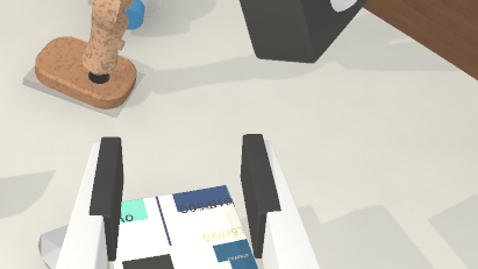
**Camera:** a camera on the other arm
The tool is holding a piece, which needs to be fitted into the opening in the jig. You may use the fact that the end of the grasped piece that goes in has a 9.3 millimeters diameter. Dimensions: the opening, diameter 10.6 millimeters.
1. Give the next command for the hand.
Tilt the piece's back end 5 deg left, pivoting on its tip. Move the piece 1.2 mm right and 1.9 mm farther from the camera. Then slide it straight in.
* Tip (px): x=97, y=68
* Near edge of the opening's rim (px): x=98, y=83
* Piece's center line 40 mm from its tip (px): x=113, y=5
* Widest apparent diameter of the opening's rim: 21 px
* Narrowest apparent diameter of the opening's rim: 15 px
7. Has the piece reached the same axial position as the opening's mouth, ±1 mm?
No
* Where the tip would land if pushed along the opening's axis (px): x=96, y=78
